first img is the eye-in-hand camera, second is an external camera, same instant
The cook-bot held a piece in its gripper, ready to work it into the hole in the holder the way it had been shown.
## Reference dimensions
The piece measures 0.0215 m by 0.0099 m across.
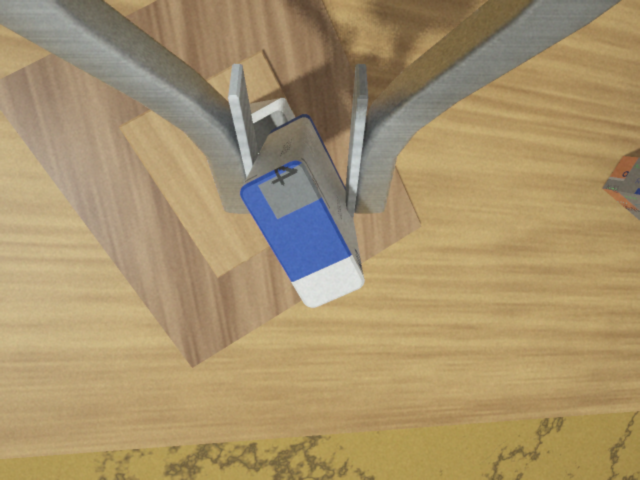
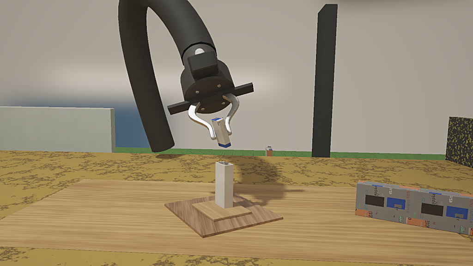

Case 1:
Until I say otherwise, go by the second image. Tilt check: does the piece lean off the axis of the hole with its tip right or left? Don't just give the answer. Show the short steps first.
Tip at (224, 145)
30 mm back along its center line: (219, 126)
If it were straight, that would be at (225, 125)
The difference has a component of 5.8 px left
At about 0.71 px/mm, that's 5.8 / 0.71 = 8.2 mm
Its tail end leans asin(8.2 / 30) = 16° that way, so its tip points right
Answer: Right
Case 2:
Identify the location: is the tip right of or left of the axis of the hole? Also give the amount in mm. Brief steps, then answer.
Tip at (224, 145), hole at (224, 163)
Gap along the axis ≈ 25.8 mm
Pushed straight in, it lands at (224, 163)
Its miss has a component of 0.3 px right
Scale that way ≈ 0.69 px/mm
Offset = 0.3 / 0.69 = 0.4 mm
Answer: Right, 0.4 mm
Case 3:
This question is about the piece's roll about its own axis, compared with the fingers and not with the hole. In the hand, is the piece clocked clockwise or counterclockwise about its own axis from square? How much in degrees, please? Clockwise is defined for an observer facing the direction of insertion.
Counterclockwise, 27°
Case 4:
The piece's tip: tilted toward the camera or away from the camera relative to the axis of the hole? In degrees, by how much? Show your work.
If it were straight, the piece would be seen about 81° from end-on
It's seen about 72° from end-on
Its tail end leans 81 - 72 = 9° toward the camera, so its tip points away from the camera
Answer: Away, 9°
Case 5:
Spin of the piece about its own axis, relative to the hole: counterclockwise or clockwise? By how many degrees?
0°
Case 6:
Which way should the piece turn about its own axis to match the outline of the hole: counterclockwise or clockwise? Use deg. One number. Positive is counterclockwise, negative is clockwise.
0
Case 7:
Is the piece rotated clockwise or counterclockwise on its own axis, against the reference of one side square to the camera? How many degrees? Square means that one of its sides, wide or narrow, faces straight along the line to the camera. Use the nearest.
Unclear from this view: probably between 21° counterclockwise and 52° counterclockwise. A closer look or another angle would help.
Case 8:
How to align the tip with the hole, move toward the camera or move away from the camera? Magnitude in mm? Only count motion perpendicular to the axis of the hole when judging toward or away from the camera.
Away, 0.2 mm
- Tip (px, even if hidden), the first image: (310, 165)
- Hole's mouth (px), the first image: (283, 155)
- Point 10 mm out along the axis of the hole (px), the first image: (291, 159)
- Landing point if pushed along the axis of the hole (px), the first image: (285, 156)
